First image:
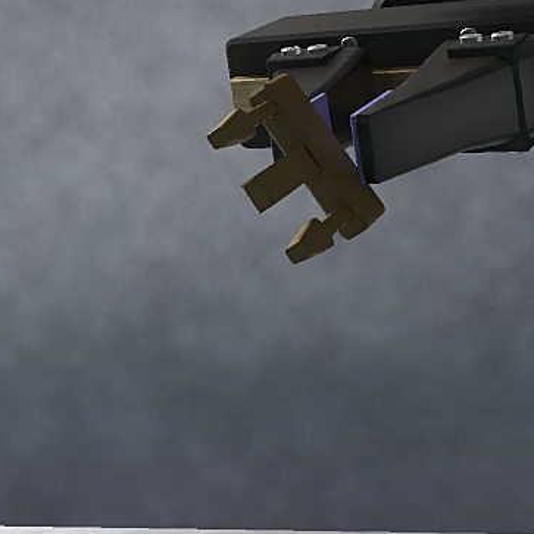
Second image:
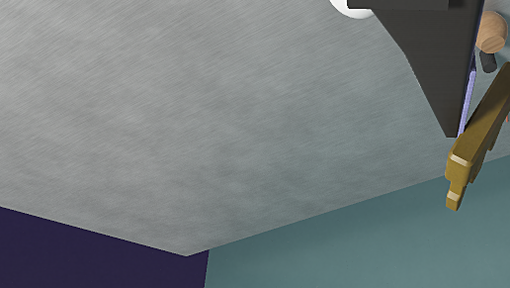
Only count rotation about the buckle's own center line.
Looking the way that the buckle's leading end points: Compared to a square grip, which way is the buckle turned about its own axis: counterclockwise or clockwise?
clockwise

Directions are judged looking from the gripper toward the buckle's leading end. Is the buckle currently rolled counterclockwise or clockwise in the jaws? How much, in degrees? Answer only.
clockwise, 30°

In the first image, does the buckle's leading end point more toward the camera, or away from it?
toward

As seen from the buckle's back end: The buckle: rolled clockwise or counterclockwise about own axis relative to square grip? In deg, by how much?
clockwise, 30°

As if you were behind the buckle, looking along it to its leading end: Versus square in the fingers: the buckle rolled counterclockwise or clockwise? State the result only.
clockwise
